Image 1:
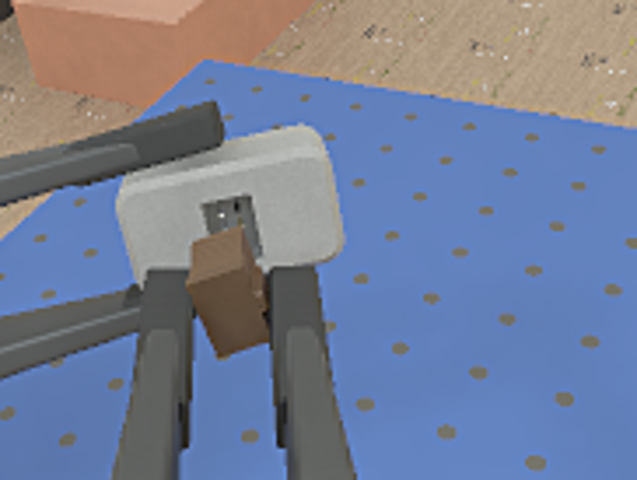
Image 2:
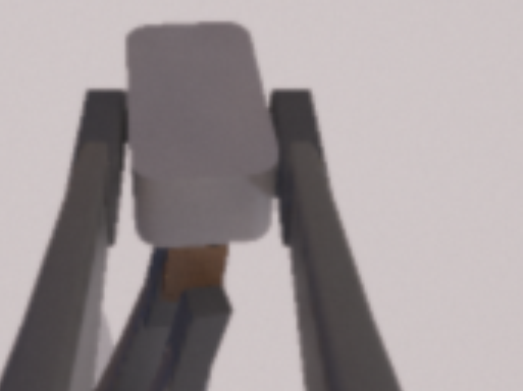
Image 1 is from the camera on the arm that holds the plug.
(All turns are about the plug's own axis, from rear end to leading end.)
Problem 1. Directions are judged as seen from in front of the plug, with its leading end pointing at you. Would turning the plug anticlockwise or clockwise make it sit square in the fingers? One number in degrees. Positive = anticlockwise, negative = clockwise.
20

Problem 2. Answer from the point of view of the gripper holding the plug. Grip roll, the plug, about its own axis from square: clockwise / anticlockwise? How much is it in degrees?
anticlockwise, 20°

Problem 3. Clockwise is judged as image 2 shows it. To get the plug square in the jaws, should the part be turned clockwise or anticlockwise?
anticlockwise
